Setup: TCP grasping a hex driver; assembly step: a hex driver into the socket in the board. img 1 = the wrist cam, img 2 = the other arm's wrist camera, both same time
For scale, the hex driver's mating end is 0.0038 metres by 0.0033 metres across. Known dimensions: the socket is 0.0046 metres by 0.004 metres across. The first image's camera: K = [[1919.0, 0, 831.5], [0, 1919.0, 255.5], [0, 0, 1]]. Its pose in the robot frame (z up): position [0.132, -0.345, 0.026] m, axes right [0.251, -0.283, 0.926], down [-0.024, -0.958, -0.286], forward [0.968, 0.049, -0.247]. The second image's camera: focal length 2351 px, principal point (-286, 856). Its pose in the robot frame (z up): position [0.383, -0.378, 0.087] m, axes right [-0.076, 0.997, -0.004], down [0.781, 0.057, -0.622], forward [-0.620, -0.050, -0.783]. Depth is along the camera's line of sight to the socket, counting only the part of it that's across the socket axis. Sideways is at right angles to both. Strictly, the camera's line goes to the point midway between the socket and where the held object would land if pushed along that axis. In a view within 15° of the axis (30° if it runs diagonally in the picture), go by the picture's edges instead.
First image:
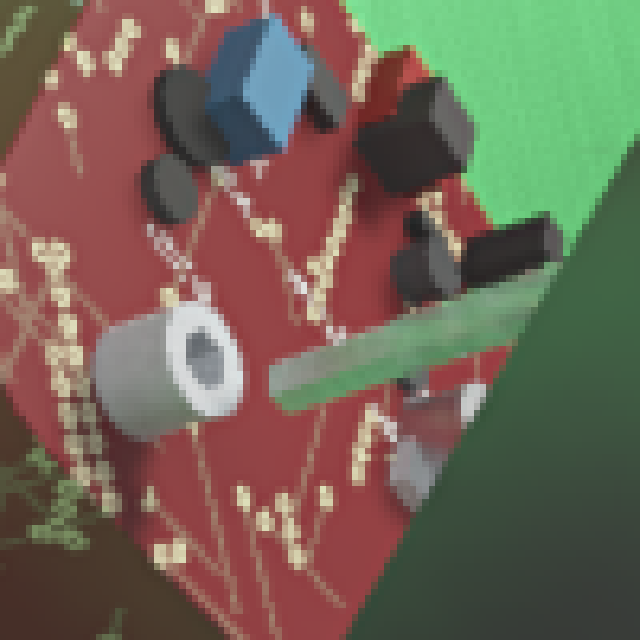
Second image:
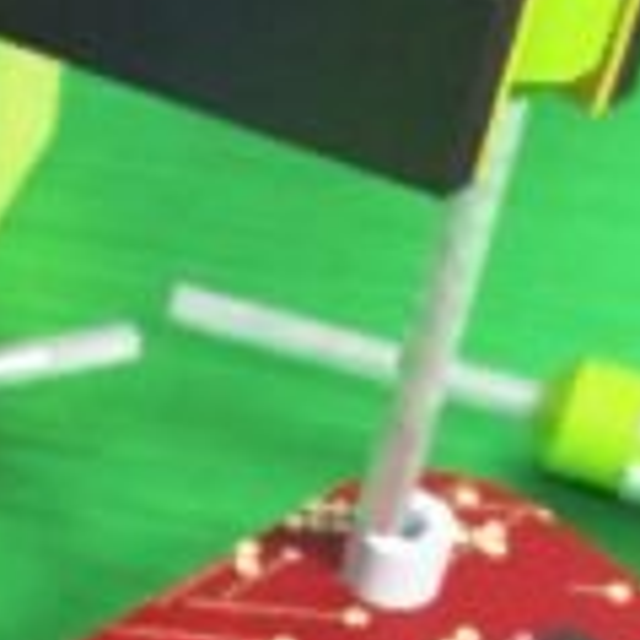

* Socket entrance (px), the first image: (205, 359)
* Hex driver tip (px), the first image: (282, 387)
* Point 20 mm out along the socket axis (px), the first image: (477, 271)
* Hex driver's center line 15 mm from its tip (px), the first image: (473, 323)
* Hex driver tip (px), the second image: (378, 524)
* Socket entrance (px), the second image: (405, 522)
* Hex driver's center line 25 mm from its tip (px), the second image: (457, 243)
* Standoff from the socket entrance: 2.8 mm
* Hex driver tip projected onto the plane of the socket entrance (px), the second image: (371, 550)
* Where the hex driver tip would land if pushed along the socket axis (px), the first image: (246, 399)

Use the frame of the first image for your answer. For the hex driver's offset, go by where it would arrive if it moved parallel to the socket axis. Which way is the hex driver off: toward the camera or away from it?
Away from the camera, 3.1 mm.

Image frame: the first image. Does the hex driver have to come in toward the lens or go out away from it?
in

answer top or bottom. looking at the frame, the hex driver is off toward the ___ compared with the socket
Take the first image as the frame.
bottom

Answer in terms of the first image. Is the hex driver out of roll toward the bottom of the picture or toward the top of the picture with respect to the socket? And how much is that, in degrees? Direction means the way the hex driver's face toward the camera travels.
Can't tell exactly from this view: somewhere between 31° up and 5° down. A closer look or another angle would help.

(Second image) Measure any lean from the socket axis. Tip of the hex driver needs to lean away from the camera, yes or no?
Yes

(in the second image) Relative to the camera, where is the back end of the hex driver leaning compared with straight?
Away from the camera

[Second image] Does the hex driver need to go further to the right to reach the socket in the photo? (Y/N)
Y
